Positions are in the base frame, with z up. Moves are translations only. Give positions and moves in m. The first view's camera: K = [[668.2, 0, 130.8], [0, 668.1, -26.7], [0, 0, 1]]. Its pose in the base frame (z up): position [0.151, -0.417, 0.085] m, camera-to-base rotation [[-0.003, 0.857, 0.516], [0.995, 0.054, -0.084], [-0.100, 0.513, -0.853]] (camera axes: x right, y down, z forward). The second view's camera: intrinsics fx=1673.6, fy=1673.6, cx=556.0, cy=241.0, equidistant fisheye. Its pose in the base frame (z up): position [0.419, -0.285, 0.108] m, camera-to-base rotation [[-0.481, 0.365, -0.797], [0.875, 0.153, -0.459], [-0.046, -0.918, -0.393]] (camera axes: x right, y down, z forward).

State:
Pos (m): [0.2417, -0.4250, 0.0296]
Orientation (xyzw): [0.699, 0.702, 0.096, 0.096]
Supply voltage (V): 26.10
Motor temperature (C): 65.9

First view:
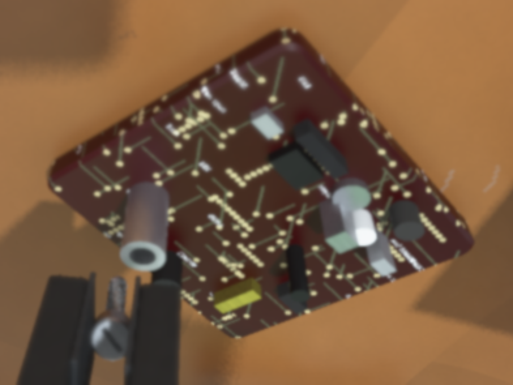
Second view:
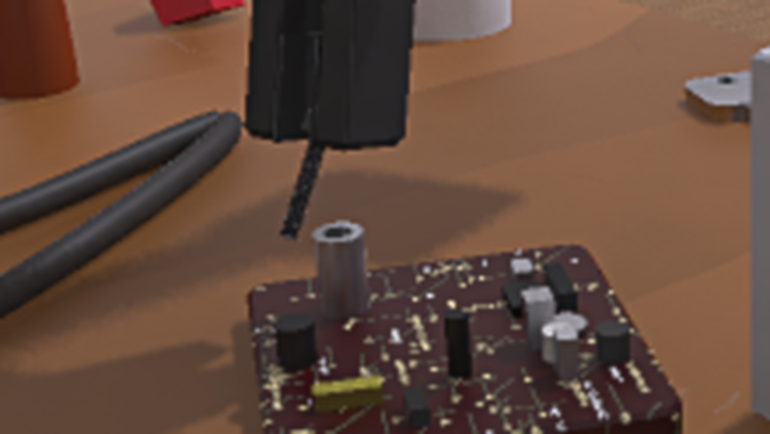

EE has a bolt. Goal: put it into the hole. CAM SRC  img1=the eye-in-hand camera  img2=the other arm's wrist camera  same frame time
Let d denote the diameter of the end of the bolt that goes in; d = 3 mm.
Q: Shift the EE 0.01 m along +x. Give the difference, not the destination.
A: [0.0100, 0.0000, 0.0000]
